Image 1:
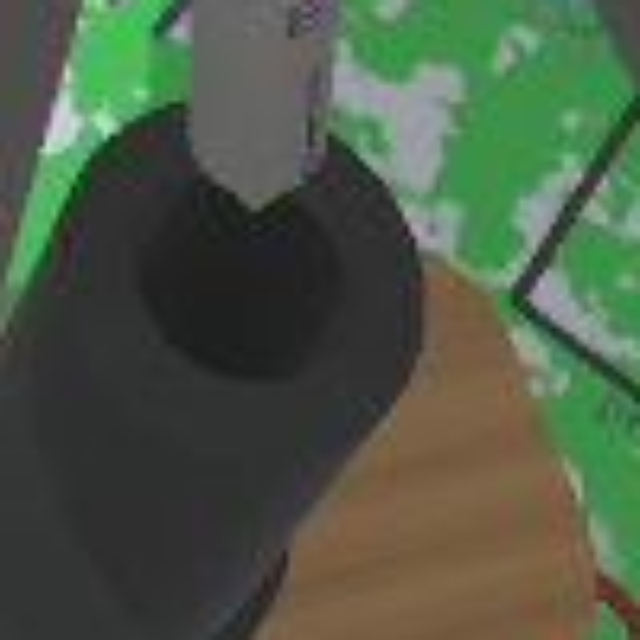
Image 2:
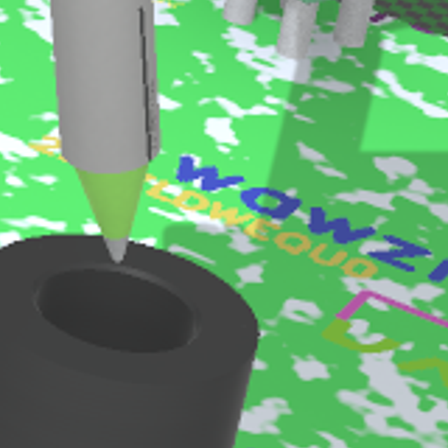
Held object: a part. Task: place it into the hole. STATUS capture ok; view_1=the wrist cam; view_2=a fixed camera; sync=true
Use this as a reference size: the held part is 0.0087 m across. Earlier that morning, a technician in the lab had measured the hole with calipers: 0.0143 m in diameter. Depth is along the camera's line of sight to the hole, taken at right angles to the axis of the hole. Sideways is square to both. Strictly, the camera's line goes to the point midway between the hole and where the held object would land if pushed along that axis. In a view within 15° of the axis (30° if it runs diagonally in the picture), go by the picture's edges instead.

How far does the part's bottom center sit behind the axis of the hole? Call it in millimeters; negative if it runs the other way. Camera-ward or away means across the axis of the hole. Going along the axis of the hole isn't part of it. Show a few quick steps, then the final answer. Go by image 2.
Image 2: bottom at (117, 258), hole at (117, 306)
Image 1: bottom at (255, 205), hole at (244, 271)
Let g be the gap along the axis, d the offset away from image 2's camera, and s the offset to the right in image 2
s ≈ -0.8 mm
In image 2 it looks 4.1 mm out along the axis: 0.88 g + 0.48 d = 4.1
In image 1 it looks 3.9 mm out along the axis: 0.5 g + 0.84 d + 0.23 s = 3.9
Solving: g = 3.0 mm, d = 3.1 mm
=> 3.1
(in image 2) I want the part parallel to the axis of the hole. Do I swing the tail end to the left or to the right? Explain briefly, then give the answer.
Bottom at (117, 258)
20 mm back along its center line: (105, 64)
If it were straight, that would be at (161, 55)
The difference has a component of 53.0 px to the left
At about 11.71 px/mm, that's 53.0 / 11.71 = 4.5 mm
Its tail end leans asin(4.5 / 20) = 13° that way, so its bottom points to the right
=> Right
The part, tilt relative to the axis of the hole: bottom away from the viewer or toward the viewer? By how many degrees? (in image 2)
Away, 8 degrees
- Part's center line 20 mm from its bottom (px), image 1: (260, 71)
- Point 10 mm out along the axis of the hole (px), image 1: (286, 202)
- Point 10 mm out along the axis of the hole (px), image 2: (138, 206)
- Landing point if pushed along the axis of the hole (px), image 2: (111, 287)
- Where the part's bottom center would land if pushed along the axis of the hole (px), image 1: (243, 225)
